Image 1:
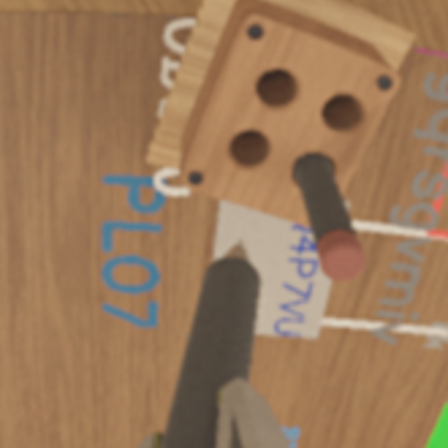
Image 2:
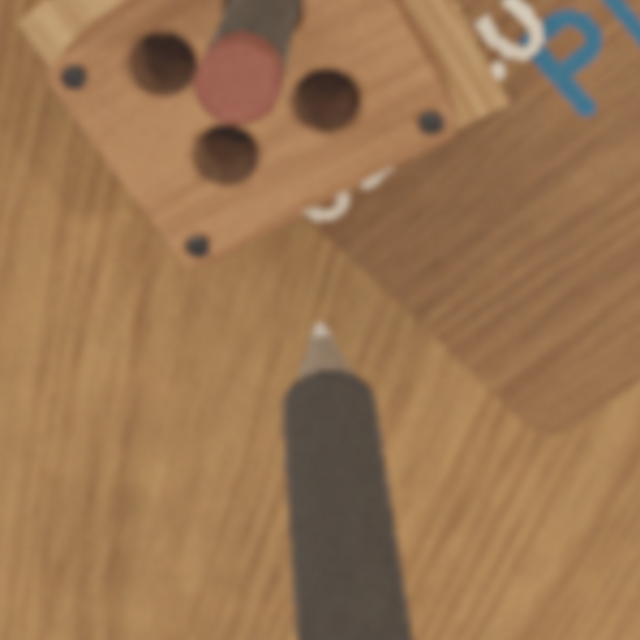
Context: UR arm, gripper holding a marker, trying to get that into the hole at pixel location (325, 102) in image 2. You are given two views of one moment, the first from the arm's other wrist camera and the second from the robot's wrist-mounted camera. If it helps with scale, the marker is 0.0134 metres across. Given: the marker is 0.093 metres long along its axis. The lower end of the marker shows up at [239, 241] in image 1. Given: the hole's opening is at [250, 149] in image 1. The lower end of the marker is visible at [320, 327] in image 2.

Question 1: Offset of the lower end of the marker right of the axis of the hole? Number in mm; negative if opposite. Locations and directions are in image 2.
1

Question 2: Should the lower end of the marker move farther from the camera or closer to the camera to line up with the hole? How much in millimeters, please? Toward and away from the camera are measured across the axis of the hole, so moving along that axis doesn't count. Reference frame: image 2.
12 mm closer

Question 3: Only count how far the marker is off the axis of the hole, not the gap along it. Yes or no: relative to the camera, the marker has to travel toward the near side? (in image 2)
Yes

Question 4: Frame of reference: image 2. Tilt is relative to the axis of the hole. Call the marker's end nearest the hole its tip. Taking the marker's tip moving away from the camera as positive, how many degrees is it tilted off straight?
-7°

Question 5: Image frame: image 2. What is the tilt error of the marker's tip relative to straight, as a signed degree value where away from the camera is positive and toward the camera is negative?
-7°
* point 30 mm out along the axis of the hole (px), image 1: [257, 188]
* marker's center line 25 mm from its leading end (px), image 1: [229, 295]
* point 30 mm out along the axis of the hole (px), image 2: [322, 148]
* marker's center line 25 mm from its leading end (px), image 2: [331, 434]
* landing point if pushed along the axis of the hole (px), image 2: [327, 156]
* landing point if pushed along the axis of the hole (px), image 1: [227, 125]

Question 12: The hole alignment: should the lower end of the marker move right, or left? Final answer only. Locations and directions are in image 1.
right

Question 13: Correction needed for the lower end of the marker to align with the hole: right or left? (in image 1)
right
